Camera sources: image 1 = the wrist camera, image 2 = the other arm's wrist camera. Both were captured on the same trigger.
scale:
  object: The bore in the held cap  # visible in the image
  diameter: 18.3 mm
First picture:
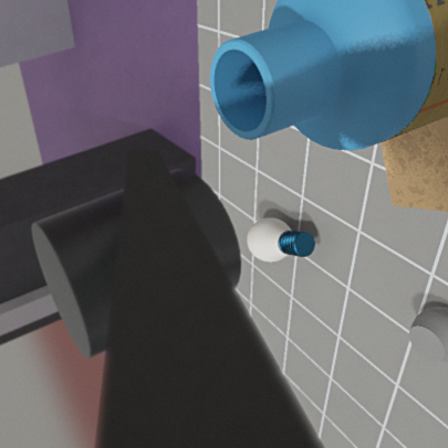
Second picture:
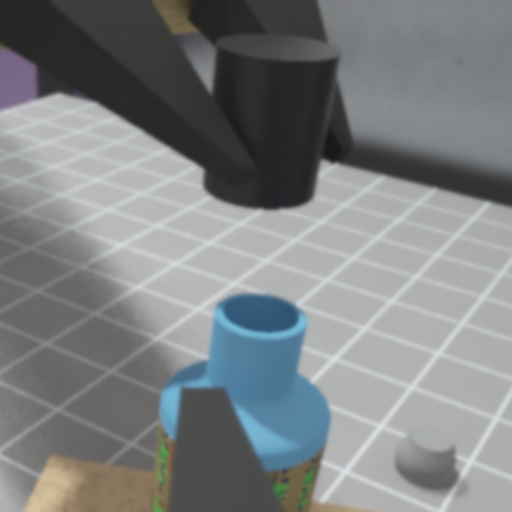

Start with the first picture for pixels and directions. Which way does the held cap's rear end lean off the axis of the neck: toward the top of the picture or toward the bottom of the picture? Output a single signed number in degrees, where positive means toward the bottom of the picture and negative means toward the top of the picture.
1
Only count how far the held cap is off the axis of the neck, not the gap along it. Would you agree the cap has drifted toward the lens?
Yes
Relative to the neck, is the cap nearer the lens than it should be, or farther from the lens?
Nearer
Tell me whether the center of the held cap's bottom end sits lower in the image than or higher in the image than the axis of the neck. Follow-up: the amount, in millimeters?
19.6 mm lower
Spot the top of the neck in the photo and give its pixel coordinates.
(238,91)
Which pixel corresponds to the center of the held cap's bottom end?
(200,230)
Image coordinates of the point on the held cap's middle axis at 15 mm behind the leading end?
(118,265)
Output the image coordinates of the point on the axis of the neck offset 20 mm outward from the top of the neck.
(135,125)
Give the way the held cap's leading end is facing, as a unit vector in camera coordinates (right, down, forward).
[0.90, -0.35, 0.27]
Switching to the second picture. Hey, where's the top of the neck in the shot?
(261,313)
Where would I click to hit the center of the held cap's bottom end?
(258,189)
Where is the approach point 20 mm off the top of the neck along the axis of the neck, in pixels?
(278,208)
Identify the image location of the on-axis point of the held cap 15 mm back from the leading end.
(269,107)
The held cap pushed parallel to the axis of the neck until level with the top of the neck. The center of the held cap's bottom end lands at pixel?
(246,267)
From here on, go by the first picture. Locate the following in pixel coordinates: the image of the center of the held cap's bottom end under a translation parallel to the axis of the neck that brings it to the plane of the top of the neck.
(279,198)
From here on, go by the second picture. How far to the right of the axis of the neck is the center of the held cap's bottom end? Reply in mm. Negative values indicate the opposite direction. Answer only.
-4.2
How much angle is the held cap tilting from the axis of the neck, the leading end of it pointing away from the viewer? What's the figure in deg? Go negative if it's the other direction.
-1
